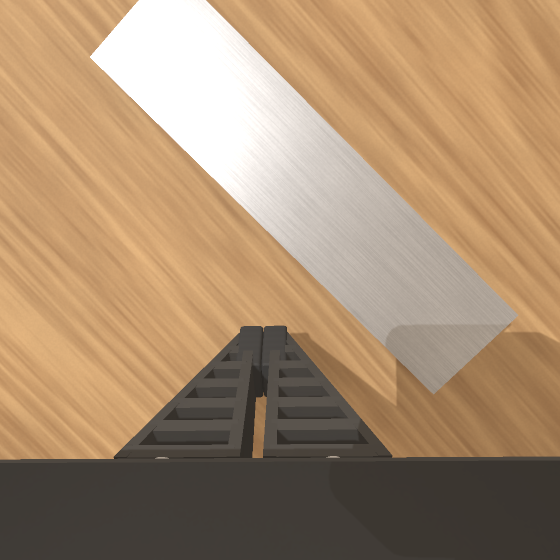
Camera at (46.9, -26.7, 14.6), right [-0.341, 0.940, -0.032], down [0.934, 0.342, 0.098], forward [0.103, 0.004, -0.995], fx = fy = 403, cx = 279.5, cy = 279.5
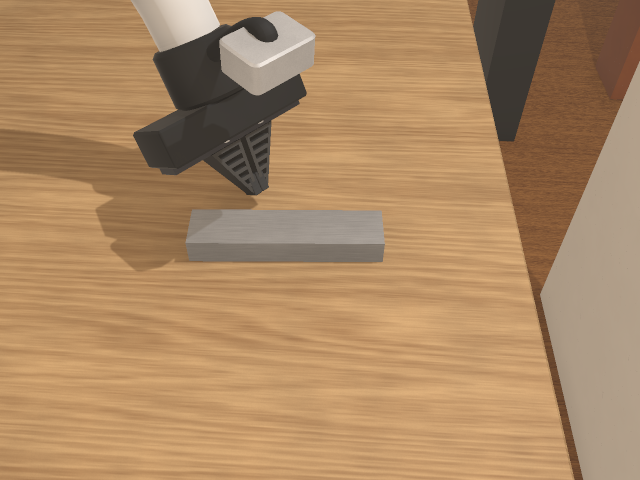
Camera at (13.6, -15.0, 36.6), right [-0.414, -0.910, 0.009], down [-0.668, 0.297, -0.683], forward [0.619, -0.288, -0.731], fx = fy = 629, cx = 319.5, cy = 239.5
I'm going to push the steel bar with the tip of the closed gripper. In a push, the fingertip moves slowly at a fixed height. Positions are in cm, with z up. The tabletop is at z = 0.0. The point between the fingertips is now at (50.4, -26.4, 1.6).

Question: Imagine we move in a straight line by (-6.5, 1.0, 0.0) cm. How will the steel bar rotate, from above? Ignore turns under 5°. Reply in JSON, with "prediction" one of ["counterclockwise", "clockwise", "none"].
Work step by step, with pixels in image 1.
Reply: The push goes from (264, 342) to (365, 162).
In image 1, it goes mostly up.
The center of mass is at (306, 192).
The push's line passes right of the center of mass.
Pushing up, right of the center of mass, turns it counterclockwise.
Answer: {"prediction": "counterclockwise"}

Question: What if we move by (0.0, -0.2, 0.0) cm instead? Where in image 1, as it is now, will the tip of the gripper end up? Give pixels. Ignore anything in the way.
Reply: (260, 340)

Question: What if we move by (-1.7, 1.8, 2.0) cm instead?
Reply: (340, 327)

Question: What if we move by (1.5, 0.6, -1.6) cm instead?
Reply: (268, 372)

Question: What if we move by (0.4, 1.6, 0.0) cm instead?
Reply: (306, 371)

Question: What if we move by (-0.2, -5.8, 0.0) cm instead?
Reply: (101, 276)

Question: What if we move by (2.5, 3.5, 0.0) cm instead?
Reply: (335, 445)
